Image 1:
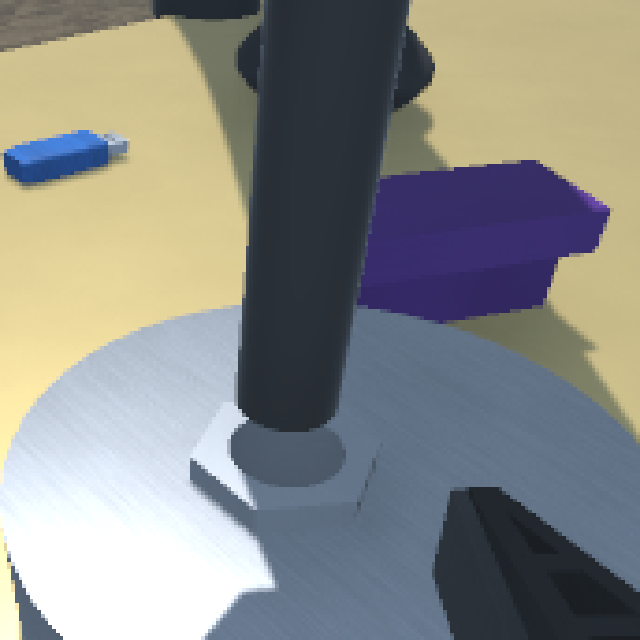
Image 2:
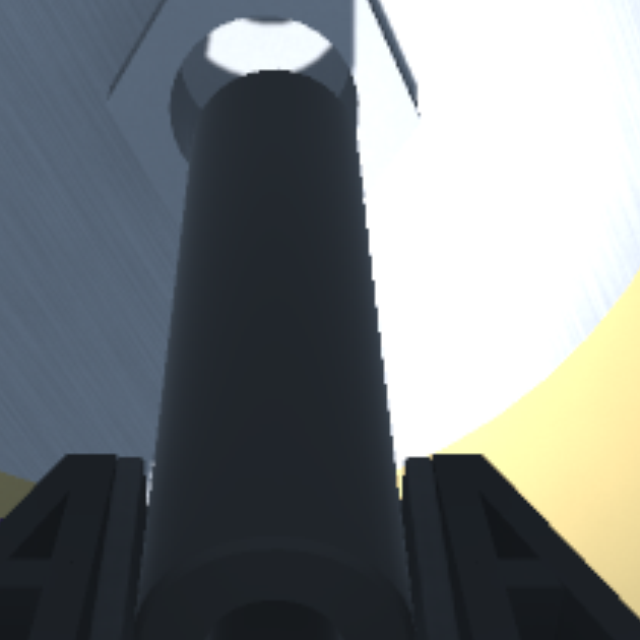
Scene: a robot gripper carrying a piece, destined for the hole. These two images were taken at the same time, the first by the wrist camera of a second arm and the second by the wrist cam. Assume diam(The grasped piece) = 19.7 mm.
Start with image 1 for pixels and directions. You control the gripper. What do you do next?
It's lined up and straight, so slide it straight in.
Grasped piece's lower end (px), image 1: (286, 400)
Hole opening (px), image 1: (286, 449)
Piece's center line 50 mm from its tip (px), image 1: (321, 123)
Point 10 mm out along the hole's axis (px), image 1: (292, 408)
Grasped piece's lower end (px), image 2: (274, 152)
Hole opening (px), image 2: (264, 113)
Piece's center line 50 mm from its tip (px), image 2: (274, 379)
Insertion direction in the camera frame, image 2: [0.00, -0.63, 0.78]
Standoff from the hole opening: 12.0 mm
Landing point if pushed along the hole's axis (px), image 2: (274, 113)
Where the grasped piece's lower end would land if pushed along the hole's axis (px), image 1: (280, 449)
